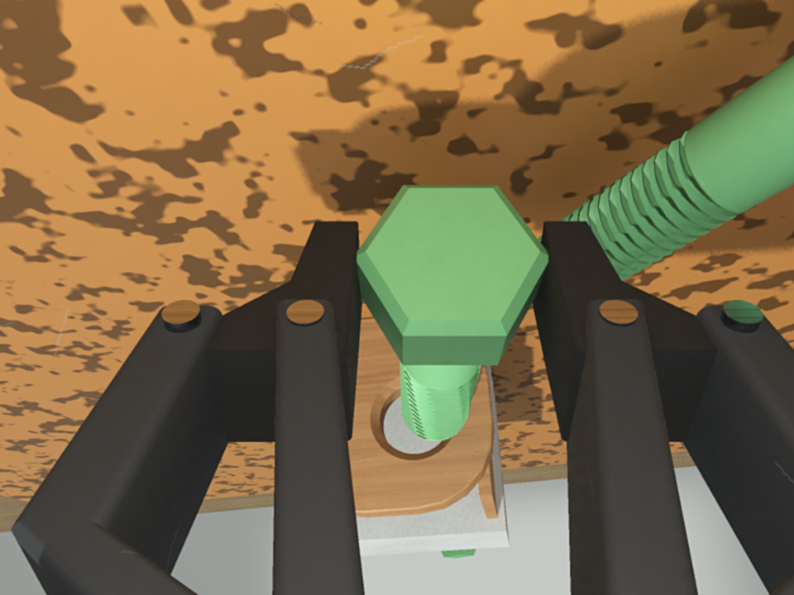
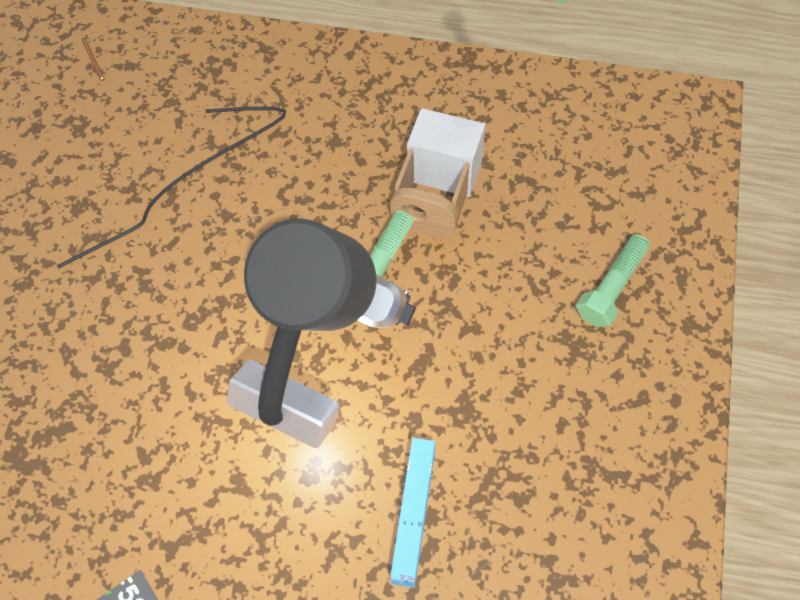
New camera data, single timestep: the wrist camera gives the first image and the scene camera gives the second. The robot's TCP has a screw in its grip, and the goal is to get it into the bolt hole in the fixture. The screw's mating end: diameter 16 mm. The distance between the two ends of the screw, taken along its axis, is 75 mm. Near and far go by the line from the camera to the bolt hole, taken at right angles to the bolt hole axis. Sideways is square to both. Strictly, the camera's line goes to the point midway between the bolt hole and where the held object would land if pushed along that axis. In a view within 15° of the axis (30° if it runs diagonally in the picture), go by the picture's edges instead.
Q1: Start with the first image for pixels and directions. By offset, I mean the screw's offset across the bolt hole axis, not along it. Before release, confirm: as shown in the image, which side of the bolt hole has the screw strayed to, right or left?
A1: Right
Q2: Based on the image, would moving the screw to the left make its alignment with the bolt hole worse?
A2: No
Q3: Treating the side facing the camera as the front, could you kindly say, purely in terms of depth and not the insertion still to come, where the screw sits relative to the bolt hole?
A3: In front of it
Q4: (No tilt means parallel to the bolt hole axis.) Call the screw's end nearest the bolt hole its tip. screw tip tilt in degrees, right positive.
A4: -8
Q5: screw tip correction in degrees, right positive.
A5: 8
